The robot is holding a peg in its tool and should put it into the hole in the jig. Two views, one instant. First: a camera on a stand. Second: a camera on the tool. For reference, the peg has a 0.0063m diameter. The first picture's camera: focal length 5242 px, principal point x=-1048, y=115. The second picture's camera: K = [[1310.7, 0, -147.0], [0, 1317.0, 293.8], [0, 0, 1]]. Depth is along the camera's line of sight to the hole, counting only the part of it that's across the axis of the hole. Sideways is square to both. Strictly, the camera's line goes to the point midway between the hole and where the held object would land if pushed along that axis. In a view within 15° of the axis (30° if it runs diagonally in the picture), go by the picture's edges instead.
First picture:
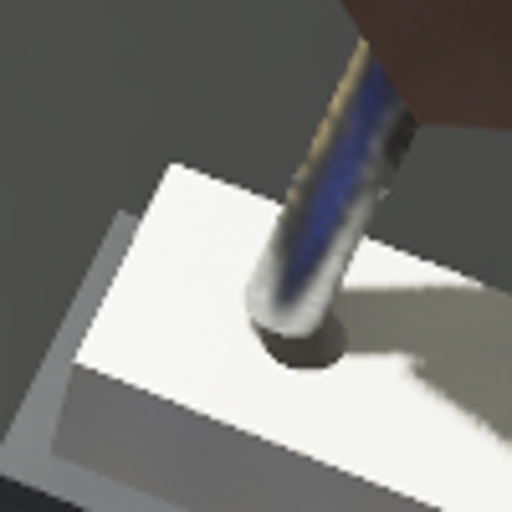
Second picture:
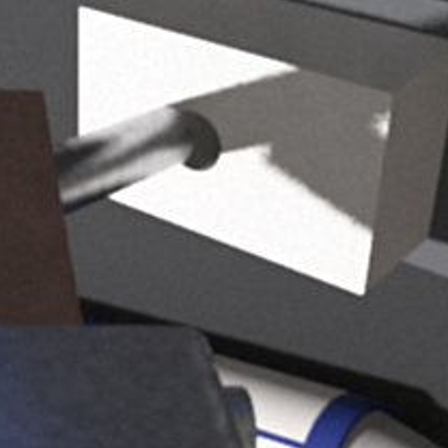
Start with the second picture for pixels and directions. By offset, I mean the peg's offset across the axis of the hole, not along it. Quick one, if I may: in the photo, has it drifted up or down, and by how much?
Up, 1.9 mm
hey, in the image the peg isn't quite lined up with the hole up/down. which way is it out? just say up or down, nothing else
up
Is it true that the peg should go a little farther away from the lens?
No
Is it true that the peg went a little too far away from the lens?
Yes
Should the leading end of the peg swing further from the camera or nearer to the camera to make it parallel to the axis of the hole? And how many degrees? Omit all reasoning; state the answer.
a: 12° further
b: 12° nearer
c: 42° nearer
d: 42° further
b
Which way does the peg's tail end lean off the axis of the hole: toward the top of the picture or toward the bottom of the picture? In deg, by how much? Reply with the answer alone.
up, 6°
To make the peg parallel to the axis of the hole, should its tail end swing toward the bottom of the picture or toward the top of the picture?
down
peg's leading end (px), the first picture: x=282, y=305
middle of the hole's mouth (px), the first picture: x=302, y=335
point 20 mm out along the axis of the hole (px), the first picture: x=355, y=176
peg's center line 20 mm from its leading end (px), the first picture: x=374, y=115
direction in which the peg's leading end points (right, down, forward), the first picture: [-0.16, 0.72, 0.68]
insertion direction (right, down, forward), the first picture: [0.01, 0.61, 0.79]
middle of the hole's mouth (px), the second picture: x=192, y=141
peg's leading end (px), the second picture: x=164, y=137
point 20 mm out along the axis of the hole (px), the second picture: x=65, y=226
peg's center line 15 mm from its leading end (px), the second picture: x=82, y=170
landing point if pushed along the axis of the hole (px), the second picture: x=175, y=130
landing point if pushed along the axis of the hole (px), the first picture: x=278, y=319
